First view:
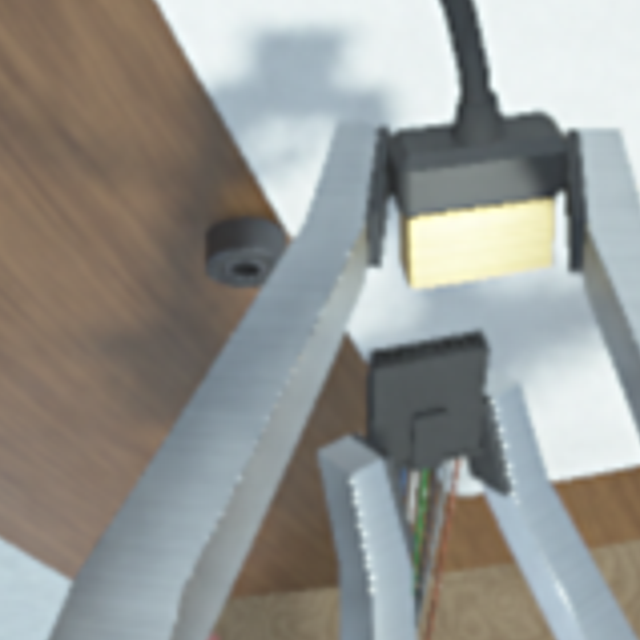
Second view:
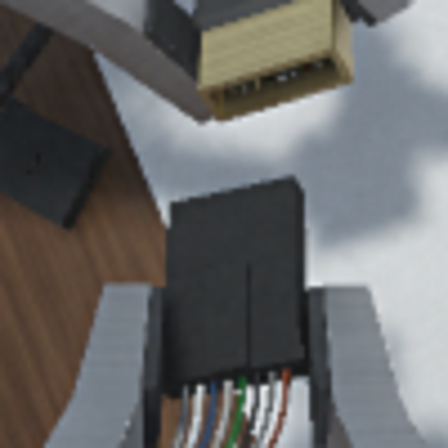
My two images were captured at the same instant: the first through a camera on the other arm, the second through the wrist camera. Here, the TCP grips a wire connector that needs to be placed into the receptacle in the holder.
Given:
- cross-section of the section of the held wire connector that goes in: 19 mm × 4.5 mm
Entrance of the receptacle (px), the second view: [275, 86]
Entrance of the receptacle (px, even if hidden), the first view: [475, 262]
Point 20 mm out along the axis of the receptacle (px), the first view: [473, 357]
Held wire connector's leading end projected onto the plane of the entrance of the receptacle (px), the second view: [239, 107]
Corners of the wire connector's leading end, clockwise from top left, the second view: [167, 201], [294, 173], [304, 190], [179, 218]

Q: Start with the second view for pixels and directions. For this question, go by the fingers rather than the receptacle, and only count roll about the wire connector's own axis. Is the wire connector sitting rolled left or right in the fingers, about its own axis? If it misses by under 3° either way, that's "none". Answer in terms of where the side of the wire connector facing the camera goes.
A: Left
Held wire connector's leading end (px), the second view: [235, 196]
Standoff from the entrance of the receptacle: 18.2 mm
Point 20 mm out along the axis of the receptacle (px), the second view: [274, 185]
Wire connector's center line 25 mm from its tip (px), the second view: [236, 350]

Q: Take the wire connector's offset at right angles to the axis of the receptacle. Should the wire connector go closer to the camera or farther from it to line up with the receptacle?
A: Closer

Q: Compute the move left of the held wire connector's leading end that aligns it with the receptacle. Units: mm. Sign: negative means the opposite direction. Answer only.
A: -5.4
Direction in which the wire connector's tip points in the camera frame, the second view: [0.04, -0.70, 0.72]
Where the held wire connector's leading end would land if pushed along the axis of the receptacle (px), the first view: [429, 261]

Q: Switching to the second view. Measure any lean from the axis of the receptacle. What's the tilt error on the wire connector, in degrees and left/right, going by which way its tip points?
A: 2° left

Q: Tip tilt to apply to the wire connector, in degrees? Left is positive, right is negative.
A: -2°

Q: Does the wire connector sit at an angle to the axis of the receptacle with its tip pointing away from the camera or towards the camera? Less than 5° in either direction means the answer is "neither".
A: Towards

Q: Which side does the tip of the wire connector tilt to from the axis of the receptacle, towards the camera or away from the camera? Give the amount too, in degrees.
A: Towards, 7°
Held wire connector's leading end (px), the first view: [429, 348]
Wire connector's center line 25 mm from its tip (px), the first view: [422, 440]

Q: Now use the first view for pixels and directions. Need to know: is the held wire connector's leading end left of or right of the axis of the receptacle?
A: Left

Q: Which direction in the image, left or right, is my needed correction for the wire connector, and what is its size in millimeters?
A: Right, 7.0 mm
